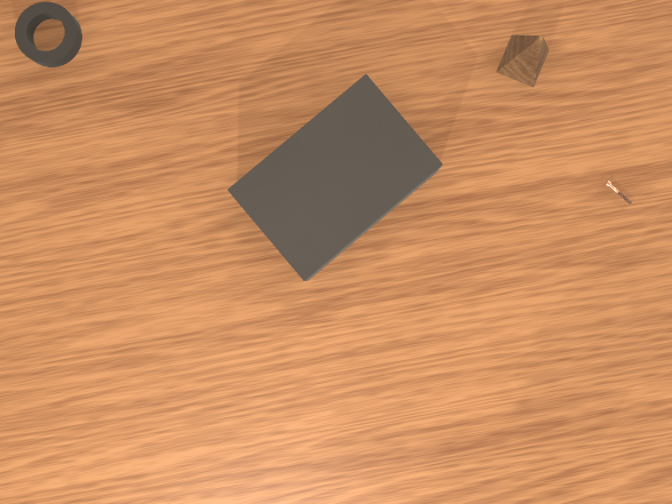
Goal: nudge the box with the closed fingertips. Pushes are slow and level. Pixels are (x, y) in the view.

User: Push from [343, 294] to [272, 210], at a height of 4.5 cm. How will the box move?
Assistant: It slides, and turns clockwise by about 35° (seen from above).
